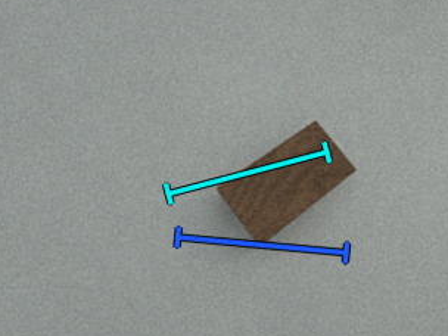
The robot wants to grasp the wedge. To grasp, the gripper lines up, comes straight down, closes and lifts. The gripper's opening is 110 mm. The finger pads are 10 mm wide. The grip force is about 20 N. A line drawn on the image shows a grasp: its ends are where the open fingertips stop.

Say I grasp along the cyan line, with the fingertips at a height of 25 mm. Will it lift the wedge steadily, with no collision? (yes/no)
no
